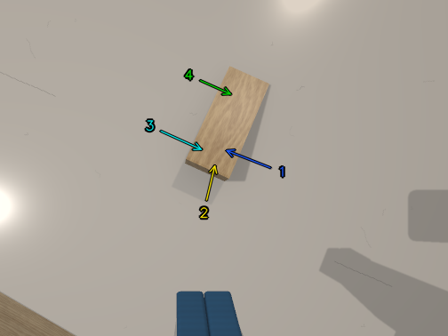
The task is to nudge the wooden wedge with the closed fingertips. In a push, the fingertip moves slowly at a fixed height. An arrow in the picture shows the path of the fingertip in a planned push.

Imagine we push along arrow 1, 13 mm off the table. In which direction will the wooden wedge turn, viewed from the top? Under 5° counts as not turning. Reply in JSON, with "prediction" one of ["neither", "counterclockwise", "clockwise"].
{"prediction": "clockwise"}
